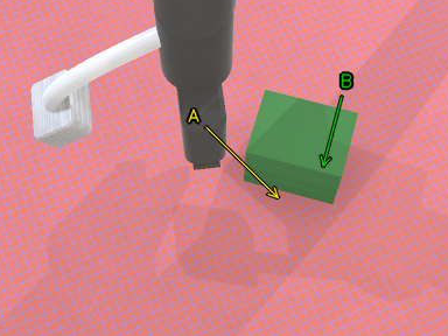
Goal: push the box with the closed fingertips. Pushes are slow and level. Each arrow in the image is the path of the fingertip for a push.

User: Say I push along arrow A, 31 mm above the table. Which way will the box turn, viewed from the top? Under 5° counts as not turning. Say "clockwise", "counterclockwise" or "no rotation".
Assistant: counterclockwise
